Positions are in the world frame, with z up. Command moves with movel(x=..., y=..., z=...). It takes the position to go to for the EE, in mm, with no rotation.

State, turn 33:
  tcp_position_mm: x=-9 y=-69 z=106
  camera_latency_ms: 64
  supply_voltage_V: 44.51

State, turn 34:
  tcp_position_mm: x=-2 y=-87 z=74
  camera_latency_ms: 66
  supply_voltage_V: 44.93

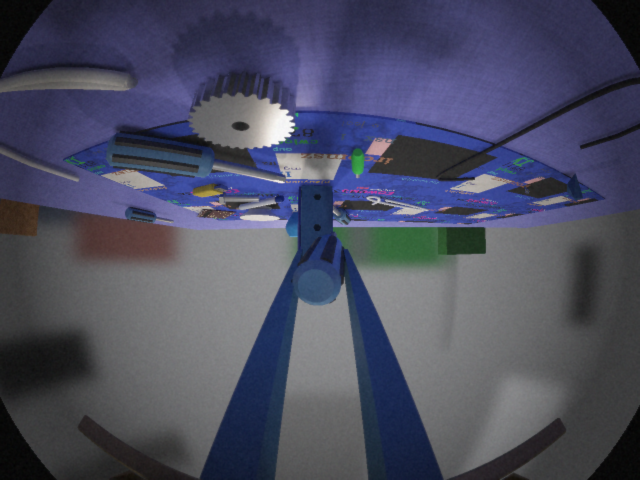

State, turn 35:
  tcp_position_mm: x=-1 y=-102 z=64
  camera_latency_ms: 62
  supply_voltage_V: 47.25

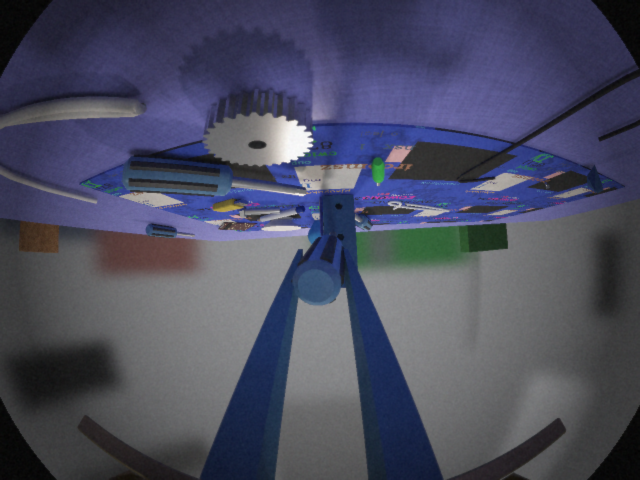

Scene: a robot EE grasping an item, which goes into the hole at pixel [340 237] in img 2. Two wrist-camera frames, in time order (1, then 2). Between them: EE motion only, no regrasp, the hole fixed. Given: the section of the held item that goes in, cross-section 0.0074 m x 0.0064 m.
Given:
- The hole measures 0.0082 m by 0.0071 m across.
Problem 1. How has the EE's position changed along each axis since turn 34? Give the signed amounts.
x=1 y=-15 z=-10

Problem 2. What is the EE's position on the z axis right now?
64 mm
